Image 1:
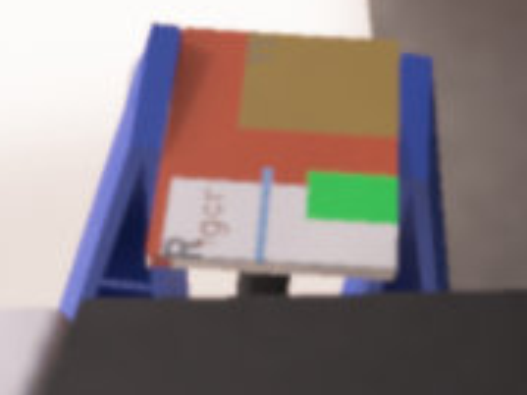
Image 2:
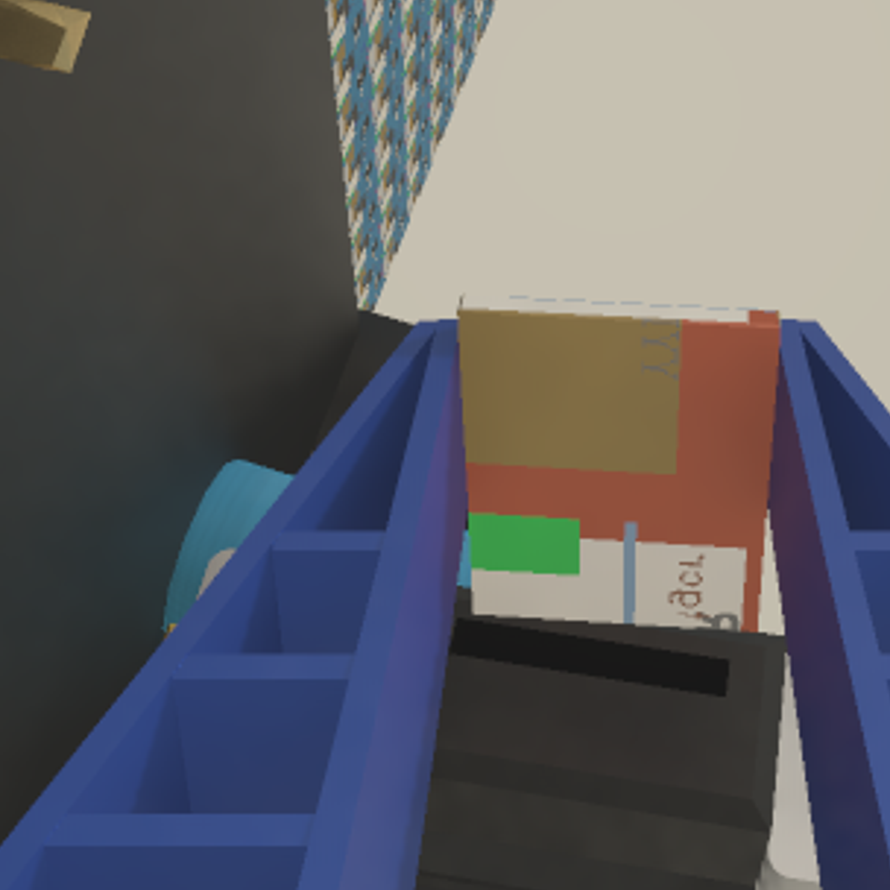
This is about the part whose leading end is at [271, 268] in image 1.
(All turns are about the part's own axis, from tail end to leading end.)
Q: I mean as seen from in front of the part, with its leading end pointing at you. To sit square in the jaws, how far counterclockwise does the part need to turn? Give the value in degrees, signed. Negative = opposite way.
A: -4

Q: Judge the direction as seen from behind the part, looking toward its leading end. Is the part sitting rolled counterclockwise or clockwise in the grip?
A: clockwise
